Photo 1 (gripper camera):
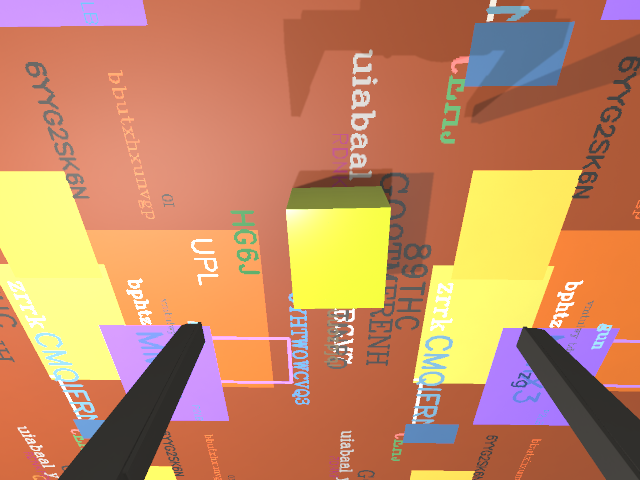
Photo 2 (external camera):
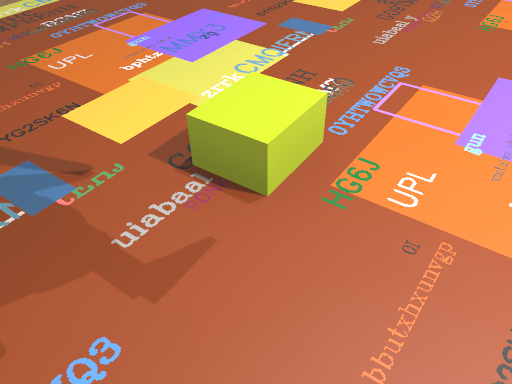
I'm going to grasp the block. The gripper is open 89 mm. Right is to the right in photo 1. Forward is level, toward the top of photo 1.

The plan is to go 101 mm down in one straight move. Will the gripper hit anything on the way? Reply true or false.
false
